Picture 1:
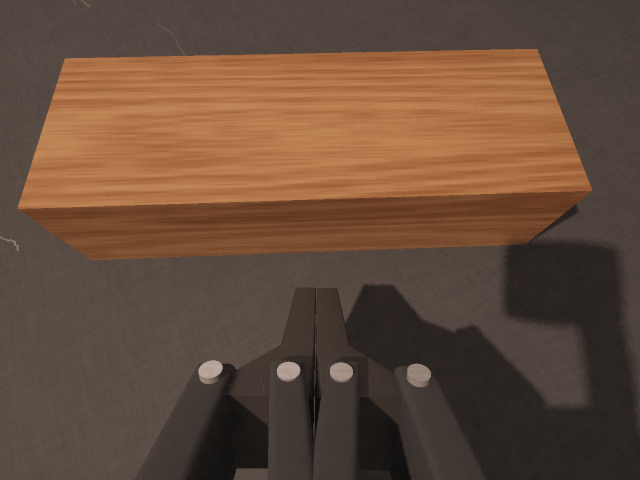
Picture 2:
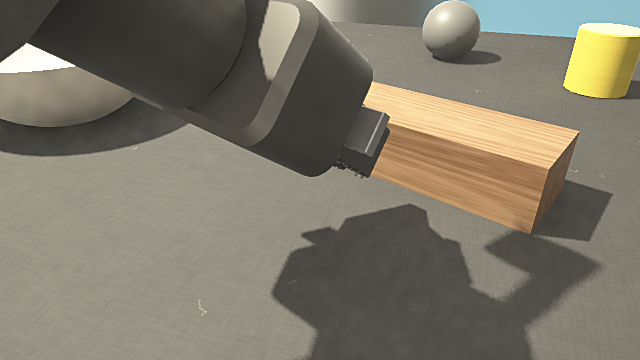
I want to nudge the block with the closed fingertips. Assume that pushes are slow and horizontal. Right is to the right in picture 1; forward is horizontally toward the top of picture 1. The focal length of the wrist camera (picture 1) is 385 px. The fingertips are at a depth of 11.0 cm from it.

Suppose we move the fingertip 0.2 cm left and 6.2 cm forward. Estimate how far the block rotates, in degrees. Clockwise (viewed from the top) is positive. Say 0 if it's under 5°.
0
